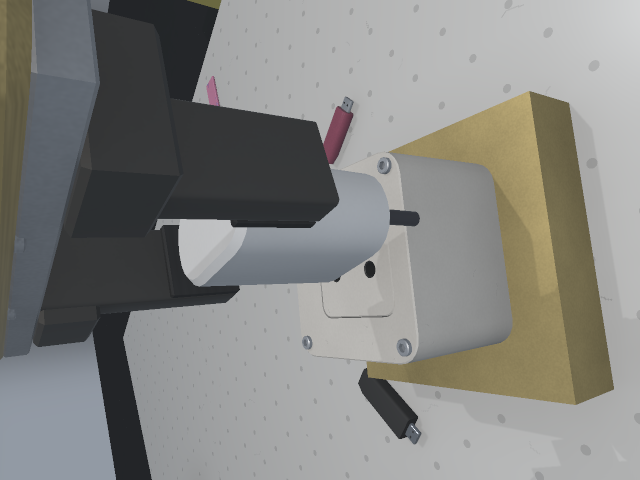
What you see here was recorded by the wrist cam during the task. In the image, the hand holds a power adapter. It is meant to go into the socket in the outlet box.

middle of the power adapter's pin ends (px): (394, 233)
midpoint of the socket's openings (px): (352, 271)
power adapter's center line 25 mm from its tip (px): (329, 229)
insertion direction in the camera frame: [0.82, -0.01, 0.57]
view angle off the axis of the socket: 51.2 deg
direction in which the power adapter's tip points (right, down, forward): [0.81, 0.03, 0.59]
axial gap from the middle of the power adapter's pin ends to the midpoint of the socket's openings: 0.0024 m
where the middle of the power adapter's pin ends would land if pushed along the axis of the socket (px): (399, 233)
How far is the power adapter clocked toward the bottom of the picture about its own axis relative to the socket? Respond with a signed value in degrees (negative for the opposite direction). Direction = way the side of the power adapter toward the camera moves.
-16.6
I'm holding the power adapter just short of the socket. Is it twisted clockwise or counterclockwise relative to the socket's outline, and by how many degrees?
Counterclockwise, 16.6 degrees.
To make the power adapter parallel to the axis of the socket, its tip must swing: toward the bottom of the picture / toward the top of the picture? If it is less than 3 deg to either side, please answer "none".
none
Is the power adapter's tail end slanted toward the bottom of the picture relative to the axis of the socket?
no
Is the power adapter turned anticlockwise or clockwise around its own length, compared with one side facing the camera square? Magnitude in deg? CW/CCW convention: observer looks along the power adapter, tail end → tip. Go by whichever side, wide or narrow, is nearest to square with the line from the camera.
anticlockwise, 27.7 deg
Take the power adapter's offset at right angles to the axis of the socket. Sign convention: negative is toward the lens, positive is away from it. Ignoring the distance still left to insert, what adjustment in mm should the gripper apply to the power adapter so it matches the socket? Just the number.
24.4
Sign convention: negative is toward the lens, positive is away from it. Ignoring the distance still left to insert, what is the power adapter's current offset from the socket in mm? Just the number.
-24.4
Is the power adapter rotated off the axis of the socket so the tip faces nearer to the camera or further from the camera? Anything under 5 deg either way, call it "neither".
neither
